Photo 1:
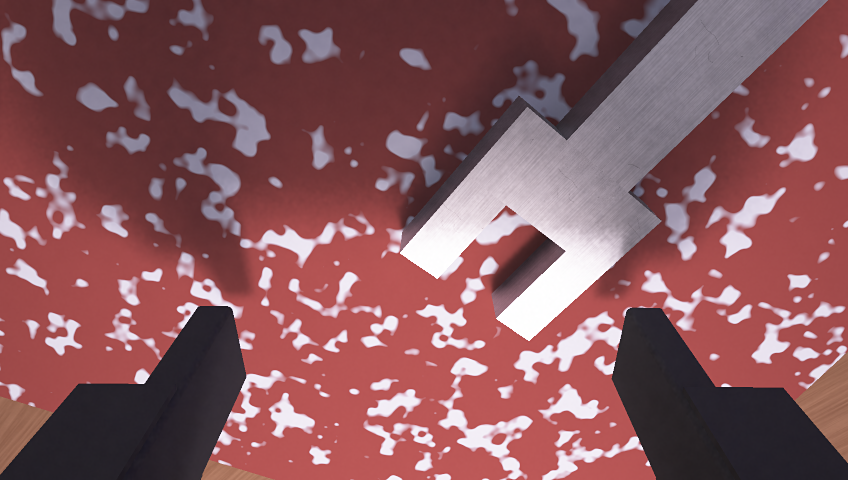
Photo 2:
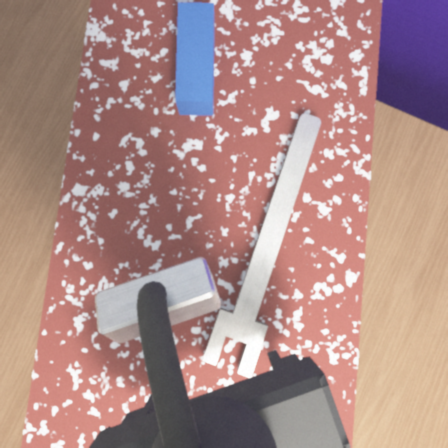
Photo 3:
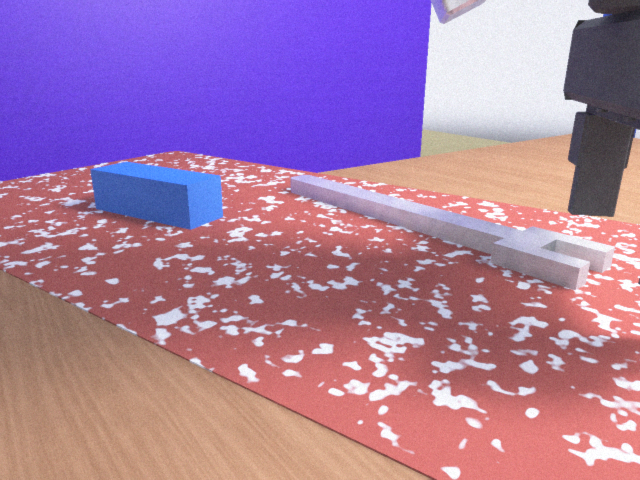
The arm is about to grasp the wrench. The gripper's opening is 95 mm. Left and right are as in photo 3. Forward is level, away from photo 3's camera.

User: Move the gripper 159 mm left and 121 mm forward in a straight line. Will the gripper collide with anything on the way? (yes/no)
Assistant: no
